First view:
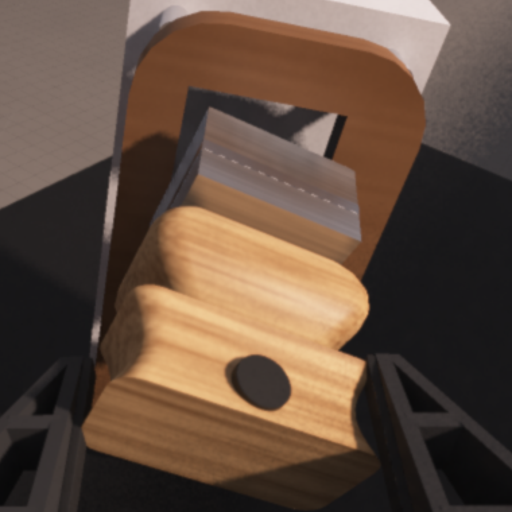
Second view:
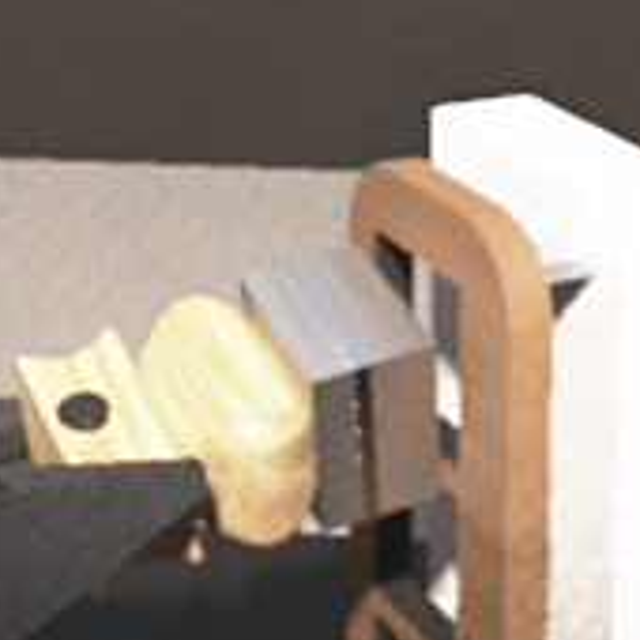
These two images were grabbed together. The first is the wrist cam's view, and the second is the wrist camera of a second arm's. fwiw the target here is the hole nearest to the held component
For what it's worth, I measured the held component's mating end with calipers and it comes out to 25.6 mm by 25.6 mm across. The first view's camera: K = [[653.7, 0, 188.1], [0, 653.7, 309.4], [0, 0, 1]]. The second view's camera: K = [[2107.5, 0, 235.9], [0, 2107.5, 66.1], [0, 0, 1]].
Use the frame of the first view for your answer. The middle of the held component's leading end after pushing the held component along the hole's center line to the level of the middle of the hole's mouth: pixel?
(246, 186)
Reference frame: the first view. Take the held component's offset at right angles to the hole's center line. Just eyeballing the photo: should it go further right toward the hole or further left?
It should go further right.
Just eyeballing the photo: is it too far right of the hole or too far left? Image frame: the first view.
It's too far left.
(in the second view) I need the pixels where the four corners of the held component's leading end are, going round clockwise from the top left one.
(360, 247), (436, 344), (442, 487), (369, 384)
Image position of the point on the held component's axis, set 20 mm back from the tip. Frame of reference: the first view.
(240, 276)
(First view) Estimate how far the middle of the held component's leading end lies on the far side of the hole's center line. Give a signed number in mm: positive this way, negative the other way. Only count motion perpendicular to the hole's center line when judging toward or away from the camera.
3
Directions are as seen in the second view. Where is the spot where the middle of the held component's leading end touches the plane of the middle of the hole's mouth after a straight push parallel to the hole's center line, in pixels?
(415, 363)
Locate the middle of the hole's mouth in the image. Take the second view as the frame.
(415, 345)
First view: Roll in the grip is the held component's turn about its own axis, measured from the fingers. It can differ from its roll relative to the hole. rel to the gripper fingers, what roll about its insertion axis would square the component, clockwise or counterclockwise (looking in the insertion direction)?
counterclockwise
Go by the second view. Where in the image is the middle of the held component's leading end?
(401, 365)
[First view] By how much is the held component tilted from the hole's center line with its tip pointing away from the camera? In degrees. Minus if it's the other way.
-8
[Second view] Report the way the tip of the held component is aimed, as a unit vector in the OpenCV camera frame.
[0.93, -0.25, 0.27]
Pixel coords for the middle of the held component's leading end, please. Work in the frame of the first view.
(247, 193)
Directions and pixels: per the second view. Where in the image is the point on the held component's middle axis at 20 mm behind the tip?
(266, 407)
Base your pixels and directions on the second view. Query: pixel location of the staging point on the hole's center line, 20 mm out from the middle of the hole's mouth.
(281, 368)
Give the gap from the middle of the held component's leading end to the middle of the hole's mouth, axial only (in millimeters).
2 mm
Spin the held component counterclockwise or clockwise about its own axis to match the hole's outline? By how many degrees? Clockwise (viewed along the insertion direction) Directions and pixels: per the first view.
Counterclockwise, 13°
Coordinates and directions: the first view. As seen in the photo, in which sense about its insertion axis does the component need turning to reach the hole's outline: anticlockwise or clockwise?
anticlockwise
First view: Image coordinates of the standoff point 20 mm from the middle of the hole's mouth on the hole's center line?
(254, 239)
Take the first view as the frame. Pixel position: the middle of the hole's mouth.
(249, 173)
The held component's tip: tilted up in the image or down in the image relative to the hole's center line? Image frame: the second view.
Up
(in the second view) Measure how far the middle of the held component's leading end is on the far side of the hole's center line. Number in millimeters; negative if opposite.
1
